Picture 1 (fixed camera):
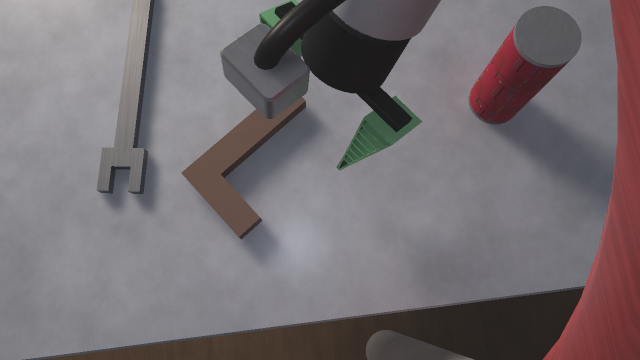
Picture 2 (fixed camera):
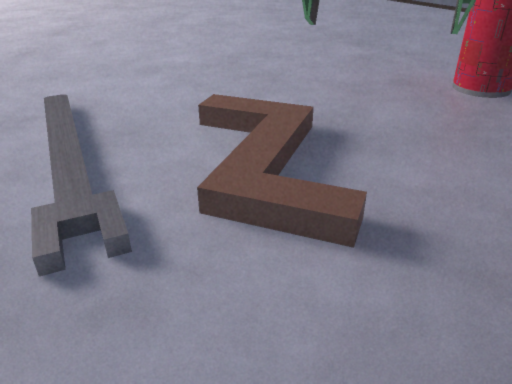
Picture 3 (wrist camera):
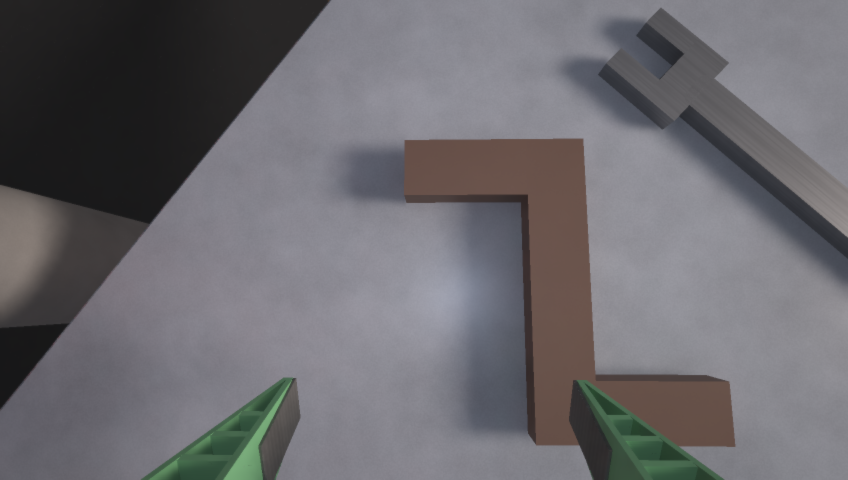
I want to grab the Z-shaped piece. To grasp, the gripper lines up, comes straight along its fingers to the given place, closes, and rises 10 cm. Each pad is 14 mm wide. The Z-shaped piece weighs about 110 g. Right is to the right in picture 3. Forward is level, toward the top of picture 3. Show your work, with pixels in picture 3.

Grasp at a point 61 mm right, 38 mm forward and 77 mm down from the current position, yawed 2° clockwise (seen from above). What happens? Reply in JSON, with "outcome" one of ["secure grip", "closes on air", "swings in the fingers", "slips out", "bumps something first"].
Open fingertips: [475, 277] and [644, 285]
Their height above the table: 9 mm
Way in: clear.
The fingers overlap it by 12 mm from their tips.
Width at the pads: 28 mm
Once gripped, the pads press on it head-on.
Weight: about 110 g
Center of mass: [555, 285]
The pads can hold that.
Answer: {"outcome": "secure grip"}
